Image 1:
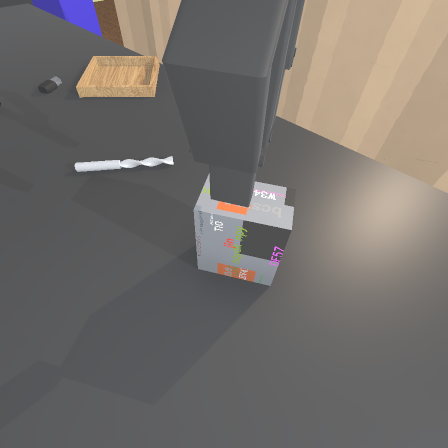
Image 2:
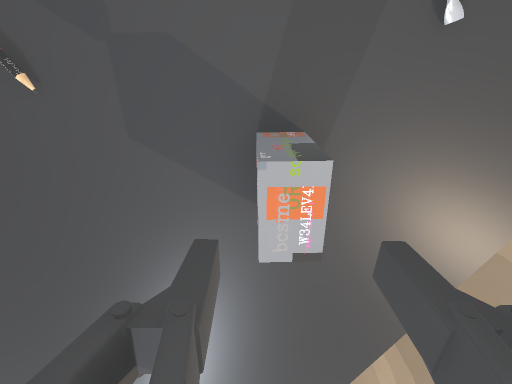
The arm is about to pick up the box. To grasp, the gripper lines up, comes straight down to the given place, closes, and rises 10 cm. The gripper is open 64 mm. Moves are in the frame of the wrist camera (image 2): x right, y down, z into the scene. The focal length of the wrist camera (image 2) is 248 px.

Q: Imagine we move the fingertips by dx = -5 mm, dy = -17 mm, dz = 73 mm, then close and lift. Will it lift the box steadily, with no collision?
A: Yes.

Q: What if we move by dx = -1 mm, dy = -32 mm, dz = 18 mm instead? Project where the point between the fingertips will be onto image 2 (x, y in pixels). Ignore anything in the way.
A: (289, 181)

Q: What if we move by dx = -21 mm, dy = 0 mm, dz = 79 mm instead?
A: (250, 229)

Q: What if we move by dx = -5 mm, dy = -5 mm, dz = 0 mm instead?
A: (286, 246)

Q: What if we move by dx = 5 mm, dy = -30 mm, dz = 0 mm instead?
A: (311, 185)
